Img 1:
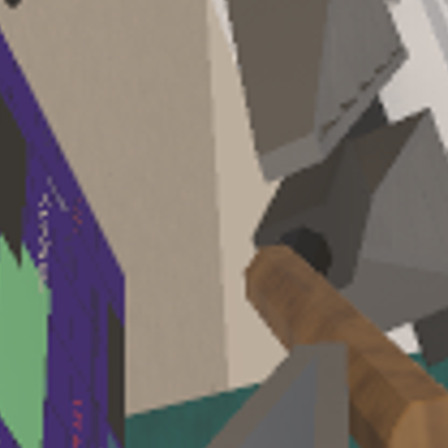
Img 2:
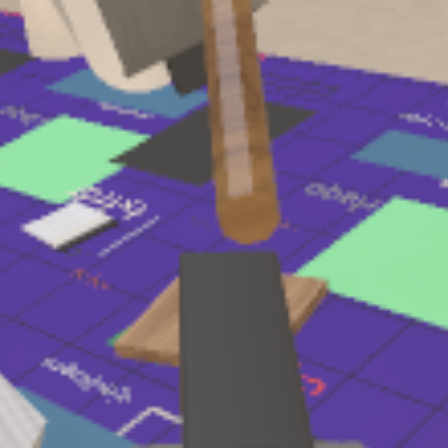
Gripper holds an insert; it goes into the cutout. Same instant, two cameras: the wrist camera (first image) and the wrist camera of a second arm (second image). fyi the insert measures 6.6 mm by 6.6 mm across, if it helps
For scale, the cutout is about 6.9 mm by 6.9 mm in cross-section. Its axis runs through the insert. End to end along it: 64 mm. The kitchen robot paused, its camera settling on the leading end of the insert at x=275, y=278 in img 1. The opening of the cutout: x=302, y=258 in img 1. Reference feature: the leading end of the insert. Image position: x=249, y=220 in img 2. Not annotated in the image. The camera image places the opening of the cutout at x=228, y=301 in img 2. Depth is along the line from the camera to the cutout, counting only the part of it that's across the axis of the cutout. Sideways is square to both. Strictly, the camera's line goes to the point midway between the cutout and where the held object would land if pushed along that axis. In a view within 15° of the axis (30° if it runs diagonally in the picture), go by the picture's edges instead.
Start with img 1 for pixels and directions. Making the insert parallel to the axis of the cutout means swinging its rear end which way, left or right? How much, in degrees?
13° left

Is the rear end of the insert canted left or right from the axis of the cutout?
Right

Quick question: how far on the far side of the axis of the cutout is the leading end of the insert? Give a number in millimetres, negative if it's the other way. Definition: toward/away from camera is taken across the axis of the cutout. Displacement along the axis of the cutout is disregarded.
-2.4

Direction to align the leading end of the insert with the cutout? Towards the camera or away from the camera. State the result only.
Away

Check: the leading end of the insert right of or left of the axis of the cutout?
Left

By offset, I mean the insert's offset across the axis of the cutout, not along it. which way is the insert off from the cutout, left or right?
left

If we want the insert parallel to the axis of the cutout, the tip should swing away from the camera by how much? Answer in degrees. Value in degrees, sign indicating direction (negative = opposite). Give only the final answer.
-13
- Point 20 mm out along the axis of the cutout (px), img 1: x=281, y=314
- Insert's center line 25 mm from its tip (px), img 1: x=320, y=328
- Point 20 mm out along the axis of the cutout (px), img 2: x=219, y=215
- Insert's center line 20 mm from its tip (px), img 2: x=237, y=105
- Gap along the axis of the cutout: 18.0 mm
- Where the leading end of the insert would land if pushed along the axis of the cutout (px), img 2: x=261, y=298
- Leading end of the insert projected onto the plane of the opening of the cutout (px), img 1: x=294, y=232
